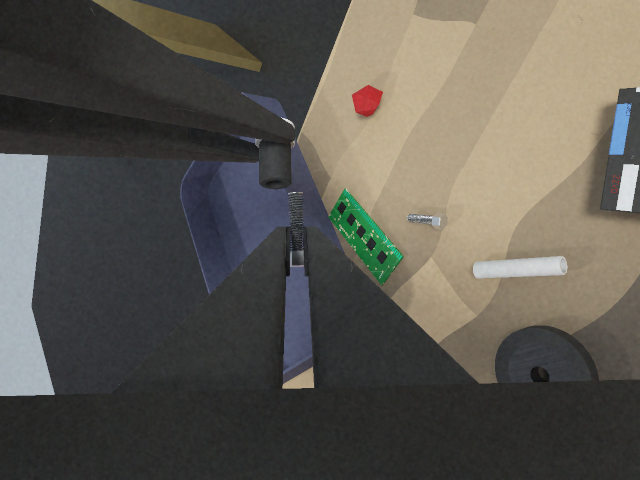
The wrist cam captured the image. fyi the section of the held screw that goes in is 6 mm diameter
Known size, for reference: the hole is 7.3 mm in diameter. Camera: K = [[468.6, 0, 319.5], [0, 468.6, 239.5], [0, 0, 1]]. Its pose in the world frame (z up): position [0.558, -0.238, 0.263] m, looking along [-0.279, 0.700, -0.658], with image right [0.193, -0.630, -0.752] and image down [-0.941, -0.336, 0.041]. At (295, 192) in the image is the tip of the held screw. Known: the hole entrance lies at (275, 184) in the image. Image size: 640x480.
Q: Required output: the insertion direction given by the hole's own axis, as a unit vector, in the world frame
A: [0.84, 0.51, -0.18]
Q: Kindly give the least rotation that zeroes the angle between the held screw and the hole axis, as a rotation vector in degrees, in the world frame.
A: [-3, 8, 10]
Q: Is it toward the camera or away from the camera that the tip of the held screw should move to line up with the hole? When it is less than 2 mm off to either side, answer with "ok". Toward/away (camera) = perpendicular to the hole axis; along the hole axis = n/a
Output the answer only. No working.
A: ok
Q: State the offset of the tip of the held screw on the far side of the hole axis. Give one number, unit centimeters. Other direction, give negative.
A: -0.12
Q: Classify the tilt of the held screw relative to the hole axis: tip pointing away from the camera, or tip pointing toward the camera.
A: Toward
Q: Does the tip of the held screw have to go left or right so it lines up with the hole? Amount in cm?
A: Left, 0.76 cm
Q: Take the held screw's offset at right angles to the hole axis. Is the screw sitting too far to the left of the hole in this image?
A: No
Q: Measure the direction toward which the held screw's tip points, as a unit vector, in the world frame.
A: [0.93, 0.37, -0.03]
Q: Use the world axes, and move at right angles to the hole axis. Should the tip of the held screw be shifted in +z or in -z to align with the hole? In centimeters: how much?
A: +z, 0.54 cm
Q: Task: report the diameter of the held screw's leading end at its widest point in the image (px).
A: 15 px
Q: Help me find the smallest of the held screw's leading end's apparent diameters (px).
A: 2 px
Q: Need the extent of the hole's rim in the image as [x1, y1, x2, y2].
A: [265, 180, 284, 187]
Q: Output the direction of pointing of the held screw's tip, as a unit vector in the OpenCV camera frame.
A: [-0.03, -1.00, 0.02]
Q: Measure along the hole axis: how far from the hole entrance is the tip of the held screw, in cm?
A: 0.39 cm
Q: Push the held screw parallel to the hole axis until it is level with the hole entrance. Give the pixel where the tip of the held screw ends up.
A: (295, 182)
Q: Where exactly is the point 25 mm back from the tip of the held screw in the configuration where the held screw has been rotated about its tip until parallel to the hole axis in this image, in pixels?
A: (296, 258)
